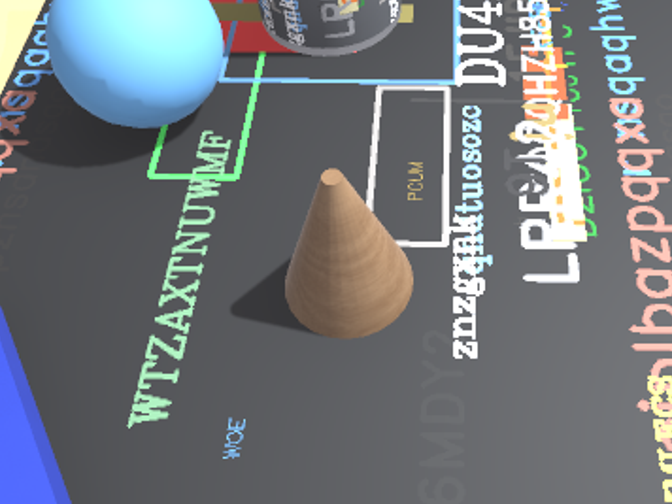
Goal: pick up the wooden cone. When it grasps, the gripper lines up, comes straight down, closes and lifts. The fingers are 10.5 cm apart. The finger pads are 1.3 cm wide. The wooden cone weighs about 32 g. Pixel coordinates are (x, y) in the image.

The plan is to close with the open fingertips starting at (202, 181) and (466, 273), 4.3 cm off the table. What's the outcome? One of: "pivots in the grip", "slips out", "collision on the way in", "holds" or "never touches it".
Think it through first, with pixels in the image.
Way in: clear.
The fingers overlap it by 2.4 cm from their tips.
Width at the pads: 2.1 cm
Once gripped, the pads press on it about 20° from head-on.
Weight: about 32 g
Center of mass: (344, 255), 0.4 cm horizontally from the middle of where it's gripped
The pads can hold that.
Answer: holds
